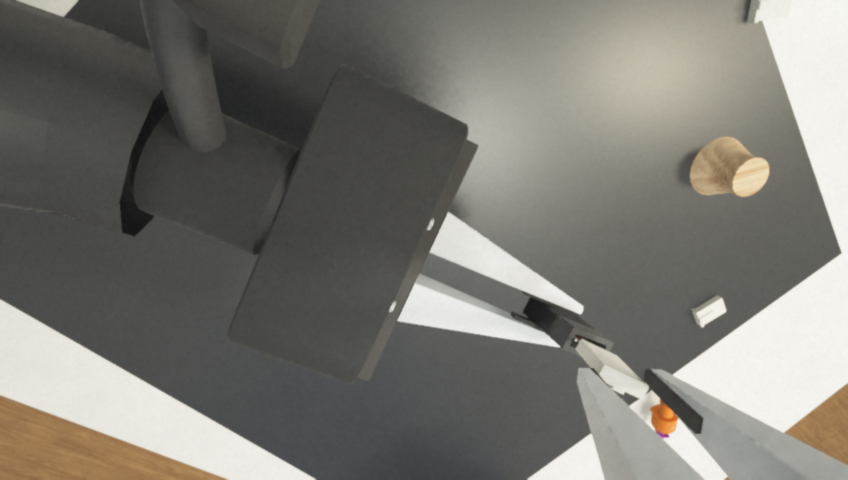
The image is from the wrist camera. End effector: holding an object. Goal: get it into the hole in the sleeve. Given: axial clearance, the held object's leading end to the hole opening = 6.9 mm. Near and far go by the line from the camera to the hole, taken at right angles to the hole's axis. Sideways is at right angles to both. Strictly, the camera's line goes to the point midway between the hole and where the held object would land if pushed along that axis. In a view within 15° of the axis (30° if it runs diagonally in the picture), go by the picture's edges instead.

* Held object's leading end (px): (596, 352)
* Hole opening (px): (588, 345)
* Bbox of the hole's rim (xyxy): [569, 333, 607, 357]
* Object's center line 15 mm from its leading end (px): (614, 372)
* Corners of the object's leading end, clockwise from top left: (581, 338), (617, 355), (610, 365), (574, 349)
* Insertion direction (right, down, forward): [-0.23, -0.25, 0.94]
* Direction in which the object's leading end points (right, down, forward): [-0.01, -0.18, 0.98]
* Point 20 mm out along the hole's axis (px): (623, 374)
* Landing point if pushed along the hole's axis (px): (584, 343)

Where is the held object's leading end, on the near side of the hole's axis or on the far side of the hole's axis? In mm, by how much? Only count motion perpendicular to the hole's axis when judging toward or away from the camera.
2.1 mm to the near side

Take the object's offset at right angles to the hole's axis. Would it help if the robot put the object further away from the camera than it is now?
Yes

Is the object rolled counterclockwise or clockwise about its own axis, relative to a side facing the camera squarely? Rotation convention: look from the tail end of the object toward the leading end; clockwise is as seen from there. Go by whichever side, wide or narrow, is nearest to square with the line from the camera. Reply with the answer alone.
Counterclockwise

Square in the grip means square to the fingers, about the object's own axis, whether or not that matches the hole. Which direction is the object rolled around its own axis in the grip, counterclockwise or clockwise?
Clockwise

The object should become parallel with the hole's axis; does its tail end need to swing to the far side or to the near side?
Far side

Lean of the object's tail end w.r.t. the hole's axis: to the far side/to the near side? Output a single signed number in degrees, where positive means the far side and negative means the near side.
-13
